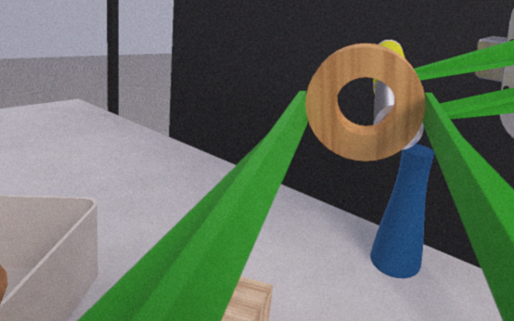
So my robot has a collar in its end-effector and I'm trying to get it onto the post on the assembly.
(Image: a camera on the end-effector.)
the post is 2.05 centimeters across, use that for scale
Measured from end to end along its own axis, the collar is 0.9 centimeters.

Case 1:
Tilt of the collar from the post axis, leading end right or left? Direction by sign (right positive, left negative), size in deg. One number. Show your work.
Leading end at [365, 99]
10 mm back along its center line: [365, 108]
If it were straight, that would be at [364, 108]
The difference has a component of 0.8 px right
At about 2.94 px/mm, that's 0.8 / 2.94 = 0.3 mm
Its tail end leans asin(0.3 / 10) = 2° that way, so its leading end points left
Answer: -2
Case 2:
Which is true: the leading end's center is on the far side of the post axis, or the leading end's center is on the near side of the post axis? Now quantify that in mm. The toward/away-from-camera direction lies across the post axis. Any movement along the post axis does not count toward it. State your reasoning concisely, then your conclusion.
Leading end at [365, 99], post at [398, 129]
Gap along the axis ≈ 8.7 mm
Pushed straight on, it lands at [366, 92]
Its miss has a component of 37.8 px to the near side
Scale that way ≈ 2.37 px/mm
Offset = 37.8 / 2.37 = 15.9 mm
Answer: Near side, 15.9 mm
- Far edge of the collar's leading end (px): [367, 150]
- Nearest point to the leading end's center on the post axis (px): [399, 138]
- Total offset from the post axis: 20.2 mm
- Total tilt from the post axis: 2°
